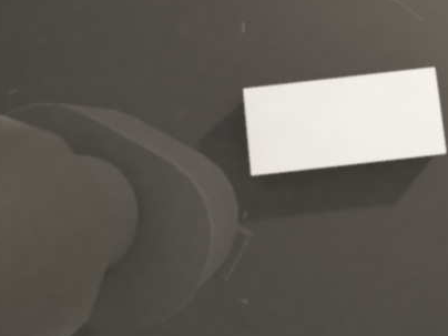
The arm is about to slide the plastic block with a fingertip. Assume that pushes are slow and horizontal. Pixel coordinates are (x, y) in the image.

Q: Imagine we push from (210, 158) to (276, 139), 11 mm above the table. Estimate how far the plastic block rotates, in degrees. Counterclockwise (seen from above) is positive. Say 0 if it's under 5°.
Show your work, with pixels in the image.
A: In the image, it goes mostly right.
The center of mass is at (343, 121).
The push's line passes through the center of mass.
Pushing right, through the center of mass, slides it with almost no turn.
Answer: 0
